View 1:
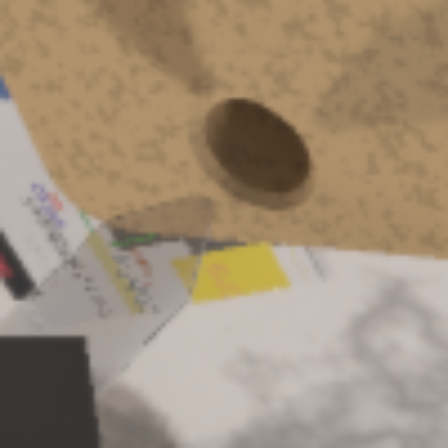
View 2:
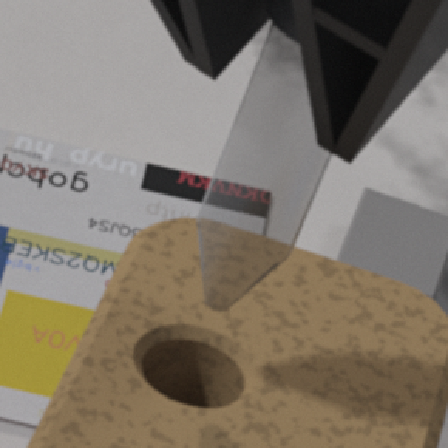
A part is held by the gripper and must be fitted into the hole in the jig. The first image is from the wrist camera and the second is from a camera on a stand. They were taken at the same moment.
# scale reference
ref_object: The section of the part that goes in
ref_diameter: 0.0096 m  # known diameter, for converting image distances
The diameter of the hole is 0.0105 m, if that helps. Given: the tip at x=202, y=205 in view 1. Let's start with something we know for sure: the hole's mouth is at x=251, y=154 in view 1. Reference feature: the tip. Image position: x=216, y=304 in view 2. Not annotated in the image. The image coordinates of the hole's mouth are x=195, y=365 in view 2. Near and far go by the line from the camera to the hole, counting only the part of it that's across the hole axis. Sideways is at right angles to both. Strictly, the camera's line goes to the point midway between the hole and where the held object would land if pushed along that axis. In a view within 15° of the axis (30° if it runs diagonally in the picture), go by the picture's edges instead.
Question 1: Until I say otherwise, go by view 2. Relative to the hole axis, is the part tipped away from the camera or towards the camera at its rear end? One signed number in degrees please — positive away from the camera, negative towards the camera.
4
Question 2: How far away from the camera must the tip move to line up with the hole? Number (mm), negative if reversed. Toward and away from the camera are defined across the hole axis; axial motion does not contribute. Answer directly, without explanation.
-0.7
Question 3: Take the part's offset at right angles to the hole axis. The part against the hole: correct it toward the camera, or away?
toward the camera
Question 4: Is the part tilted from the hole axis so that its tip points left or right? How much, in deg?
left, 5°
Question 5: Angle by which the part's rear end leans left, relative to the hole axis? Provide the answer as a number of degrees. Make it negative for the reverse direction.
-5
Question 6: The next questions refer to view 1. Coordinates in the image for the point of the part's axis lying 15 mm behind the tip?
x=98, y=310
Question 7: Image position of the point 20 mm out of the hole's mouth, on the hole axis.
x=137, y=305
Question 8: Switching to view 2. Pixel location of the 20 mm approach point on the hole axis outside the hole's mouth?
x=241, y=204
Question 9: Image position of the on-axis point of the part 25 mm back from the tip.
x=301, y=91
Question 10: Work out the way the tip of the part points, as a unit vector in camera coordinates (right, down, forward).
[-0.27, 0.80, 0.54]
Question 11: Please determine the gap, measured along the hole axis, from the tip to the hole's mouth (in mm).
7.5 mm
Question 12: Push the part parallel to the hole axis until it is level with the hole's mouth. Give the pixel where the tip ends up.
x=199, y=362
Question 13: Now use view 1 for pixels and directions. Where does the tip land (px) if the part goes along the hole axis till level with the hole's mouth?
x=243, y=151
